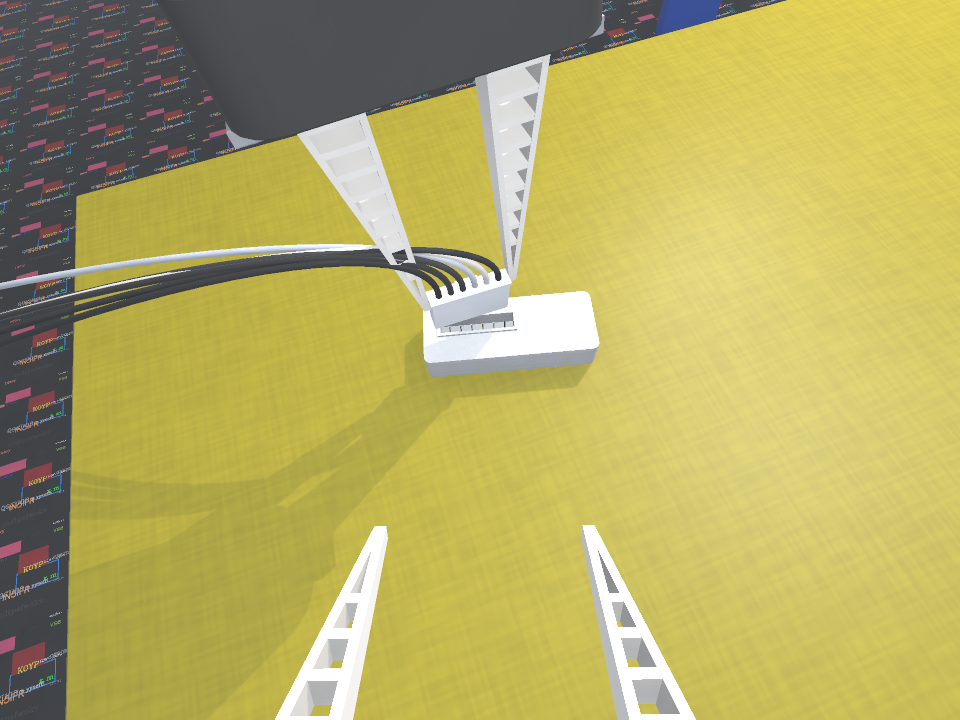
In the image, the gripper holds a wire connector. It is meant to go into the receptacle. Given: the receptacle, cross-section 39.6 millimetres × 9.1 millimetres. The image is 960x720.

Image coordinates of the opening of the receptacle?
(476, 322)
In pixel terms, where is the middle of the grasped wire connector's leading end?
(469, 311)
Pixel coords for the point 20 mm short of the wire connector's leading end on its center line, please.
(468, 290)
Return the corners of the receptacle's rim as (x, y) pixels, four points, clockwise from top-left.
(439, 318), (512, 312), (514, 326), (440, 333)
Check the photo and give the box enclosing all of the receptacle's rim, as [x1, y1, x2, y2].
[439, 312, 514, 333]
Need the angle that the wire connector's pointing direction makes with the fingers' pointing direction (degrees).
12.6 degrees
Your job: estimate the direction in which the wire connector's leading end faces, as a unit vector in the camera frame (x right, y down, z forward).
[-0.02, 0.42, 0.91]
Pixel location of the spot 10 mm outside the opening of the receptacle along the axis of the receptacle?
(475, 312)
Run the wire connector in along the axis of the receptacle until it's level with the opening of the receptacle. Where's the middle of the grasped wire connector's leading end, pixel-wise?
(470, 323)
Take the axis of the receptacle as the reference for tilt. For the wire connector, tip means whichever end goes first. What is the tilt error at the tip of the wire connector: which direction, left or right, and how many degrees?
Left, 3.5°
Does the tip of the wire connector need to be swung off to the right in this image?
Yes.
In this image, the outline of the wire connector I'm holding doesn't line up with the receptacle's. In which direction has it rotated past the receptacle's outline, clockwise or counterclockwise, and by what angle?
Counterclockwise, 15.8°.
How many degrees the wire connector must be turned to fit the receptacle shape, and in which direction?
15.8° clockwise
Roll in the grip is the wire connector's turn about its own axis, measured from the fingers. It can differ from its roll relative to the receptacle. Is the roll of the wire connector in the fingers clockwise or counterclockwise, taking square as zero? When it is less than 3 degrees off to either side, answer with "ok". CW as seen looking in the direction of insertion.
ok
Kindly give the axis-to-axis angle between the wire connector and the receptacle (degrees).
4.5 degrees
